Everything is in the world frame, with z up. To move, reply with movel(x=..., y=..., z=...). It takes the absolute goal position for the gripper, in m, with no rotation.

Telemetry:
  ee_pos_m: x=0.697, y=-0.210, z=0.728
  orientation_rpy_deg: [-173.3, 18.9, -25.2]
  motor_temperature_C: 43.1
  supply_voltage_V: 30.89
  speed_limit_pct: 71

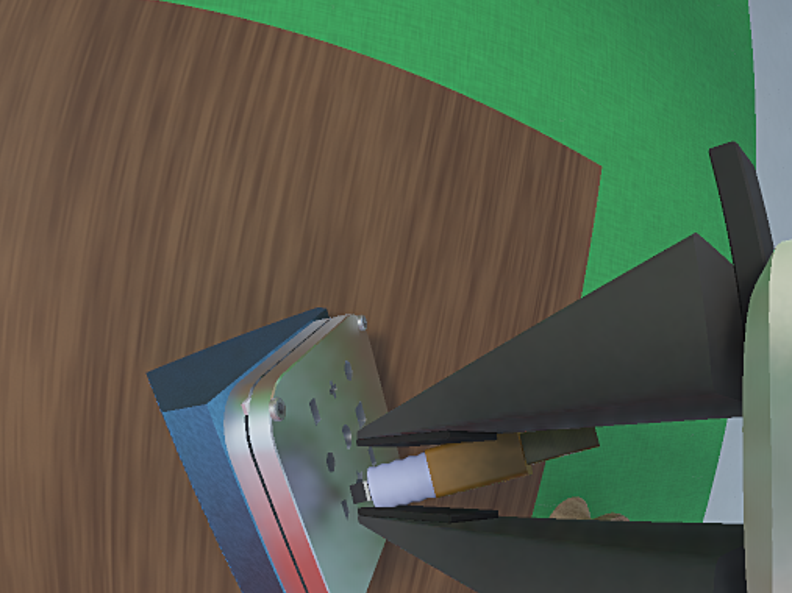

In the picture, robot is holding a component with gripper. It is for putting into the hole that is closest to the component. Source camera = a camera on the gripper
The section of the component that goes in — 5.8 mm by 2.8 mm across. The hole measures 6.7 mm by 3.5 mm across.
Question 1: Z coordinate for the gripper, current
0.728
